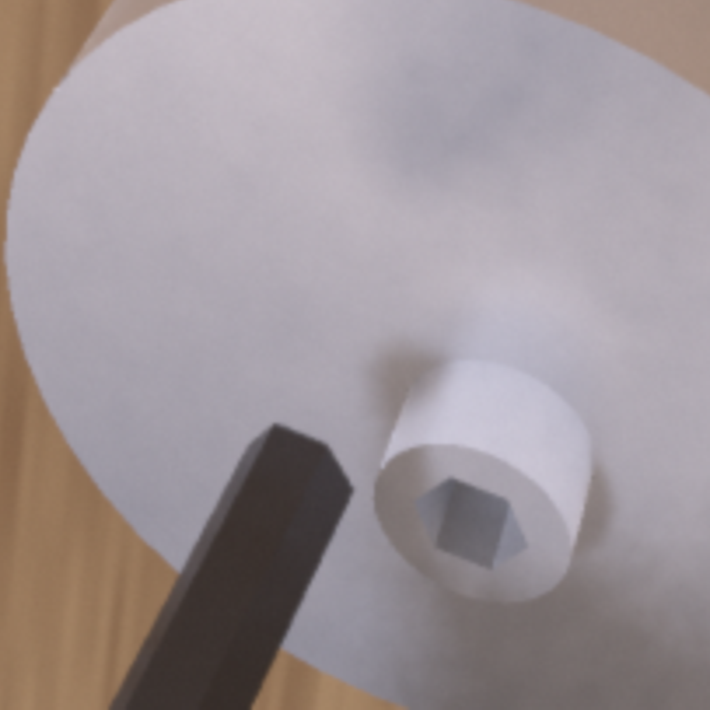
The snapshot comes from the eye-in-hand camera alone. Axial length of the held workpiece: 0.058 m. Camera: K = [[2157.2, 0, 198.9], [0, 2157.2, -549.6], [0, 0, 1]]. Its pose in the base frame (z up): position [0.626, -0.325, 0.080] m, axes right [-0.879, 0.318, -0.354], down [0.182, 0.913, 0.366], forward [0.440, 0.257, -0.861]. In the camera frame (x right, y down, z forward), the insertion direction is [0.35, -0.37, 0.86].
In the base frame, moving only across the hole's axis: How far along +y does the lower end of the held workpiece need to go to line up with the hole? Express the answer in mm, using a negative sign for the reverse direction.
14

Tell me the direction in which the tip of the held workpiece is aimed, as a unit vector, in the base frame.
[-0.13, -0.07, -0.99]

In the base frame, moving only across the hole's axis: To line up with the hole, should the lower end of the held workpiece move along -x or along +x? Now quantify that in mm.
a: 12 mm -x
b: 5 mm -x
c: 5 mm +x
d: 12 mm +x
b

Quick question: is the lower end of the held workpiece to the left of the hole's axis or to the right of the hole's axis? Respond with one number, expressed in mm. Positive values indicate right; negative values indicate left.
-11

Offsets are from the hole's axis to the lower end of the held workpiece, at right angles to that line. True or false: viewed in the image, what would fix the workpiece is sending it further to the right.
True

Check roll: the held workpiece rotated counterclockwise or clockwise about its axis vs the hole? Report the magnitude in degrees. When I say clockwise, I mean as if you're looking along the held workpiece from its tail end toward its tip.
5° counterclockwise

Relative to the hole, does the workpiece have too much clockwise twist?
No.

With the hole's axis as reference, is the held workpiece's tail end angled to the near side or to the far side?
far side

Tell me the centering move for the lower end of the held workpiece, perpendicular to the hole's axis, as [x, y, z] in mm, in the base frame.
[-4.8, 13.9, 0.0]

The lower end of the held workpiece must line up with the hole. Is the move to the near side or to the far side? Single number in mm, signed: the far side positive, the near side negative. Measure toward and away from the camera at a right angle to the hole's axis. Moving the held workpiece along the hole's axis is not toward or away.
9
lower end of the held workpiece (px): [303, 461]
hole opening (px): [470, 523]
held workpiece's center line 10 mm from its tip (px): [236, 596]
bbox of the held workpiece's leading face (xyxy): [260, 425, 347, 496]
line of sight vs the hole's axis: 50°
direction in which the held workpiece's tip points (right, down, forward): [0.44, -0.45, 0.77]
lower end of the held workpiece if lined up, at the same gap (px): [436, 633]
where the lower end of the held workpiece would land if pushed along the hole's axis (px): [345, 359]
